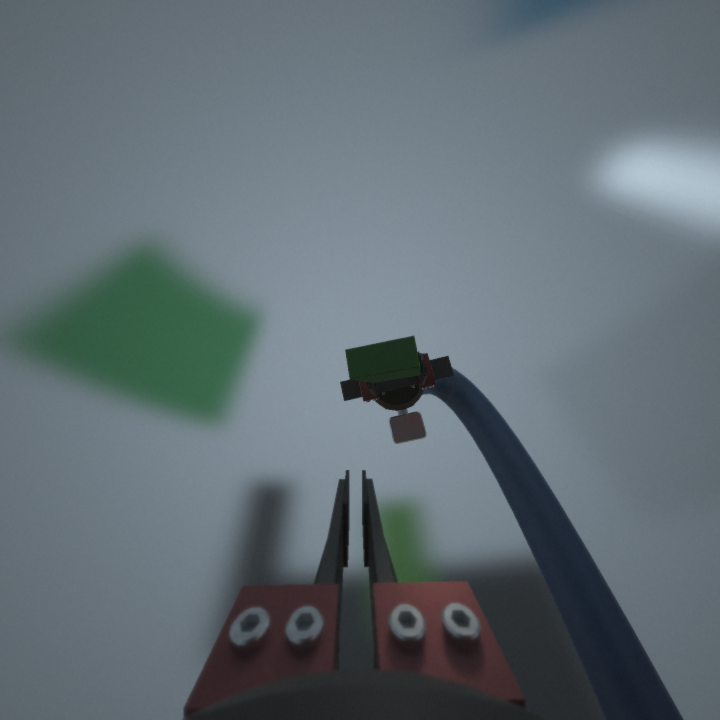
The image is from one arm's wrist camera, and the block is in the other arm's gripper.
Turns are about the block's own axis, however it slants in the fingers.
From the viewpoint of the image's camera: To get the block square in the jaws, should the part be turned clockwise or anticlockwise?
anticlockwise
